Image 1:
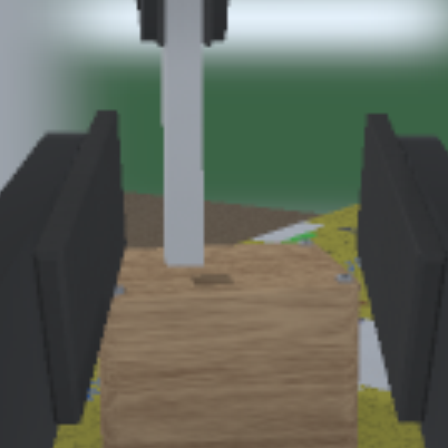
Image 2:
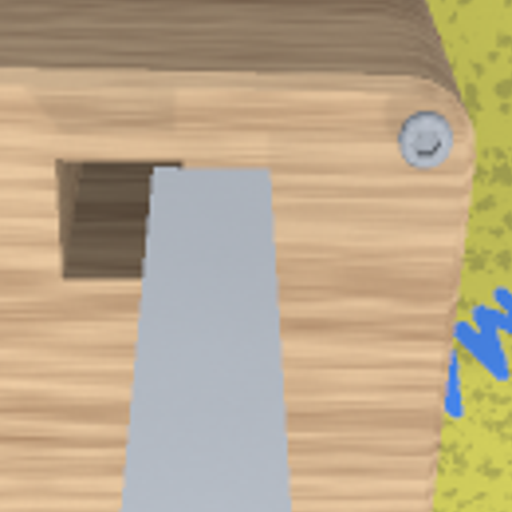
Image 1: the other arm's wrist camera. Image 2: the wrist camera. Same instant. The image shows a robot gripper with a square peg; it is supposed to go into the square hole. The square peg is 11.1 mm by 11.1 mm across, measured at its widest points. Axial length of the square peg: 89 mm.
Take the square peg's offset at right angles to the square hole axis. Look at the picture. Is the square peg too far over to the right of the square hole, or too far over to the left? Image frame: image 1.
left

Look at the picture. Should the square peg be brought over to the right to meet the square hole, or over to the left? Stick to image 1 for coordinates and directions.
right

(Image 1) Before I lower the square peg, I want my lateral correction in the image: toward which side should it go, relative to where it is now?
The right.

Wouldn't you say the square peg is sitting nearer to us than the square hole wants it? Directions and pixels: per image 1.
Yes
